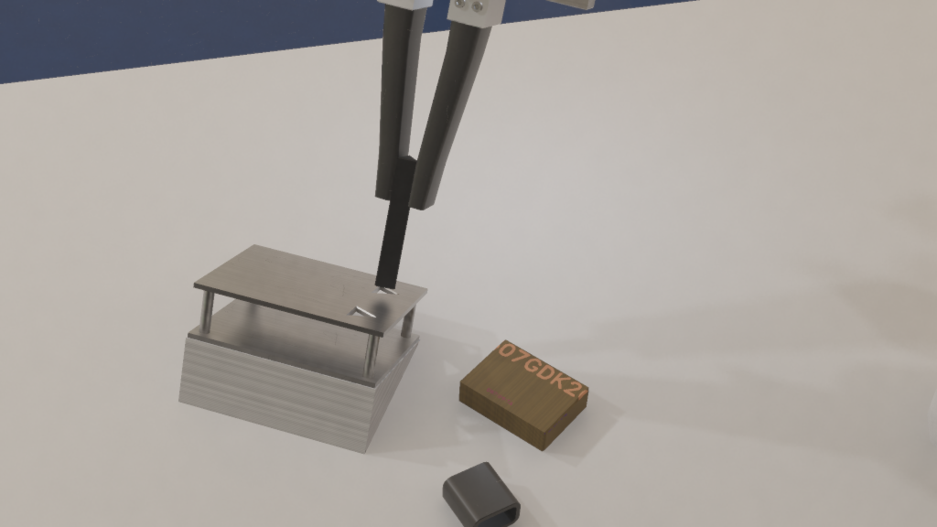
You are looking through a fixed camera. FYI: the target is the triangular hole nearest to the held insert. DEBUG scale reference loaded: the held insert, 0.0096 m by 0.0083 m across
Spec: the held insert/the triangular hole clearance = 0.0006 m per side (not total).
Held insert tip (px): (385, 286)
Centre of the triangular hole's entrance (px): (383, 290)

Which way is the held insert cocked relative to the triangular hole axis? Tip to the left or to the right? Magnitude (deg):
Left, 1.0°
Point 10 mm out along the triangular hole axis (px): (387, 270)

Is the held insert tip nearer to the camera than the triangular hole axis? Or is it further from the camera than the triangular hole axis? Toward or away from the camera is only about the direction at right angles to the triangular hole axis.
Nearer

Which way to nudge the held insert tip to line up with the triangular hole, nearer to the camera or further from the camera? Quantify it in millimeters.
Further, 5.7 mm
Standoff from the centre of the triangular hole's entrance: 4.2 mm

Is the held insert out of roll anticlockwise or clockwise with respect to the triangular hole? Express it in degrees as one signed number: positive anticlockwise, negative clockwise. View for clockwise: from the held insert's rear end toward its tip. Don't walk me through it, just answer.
-17.5
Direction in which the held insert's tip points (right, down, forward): [-0.19, 0.93, 0.32]
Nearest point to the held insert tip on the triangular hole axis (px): (385, 282)
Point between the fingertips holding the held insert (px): (404, 200)
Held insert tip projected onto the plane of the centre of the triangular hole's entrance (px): (383, 294)
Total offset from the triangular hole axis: 5.7 mm
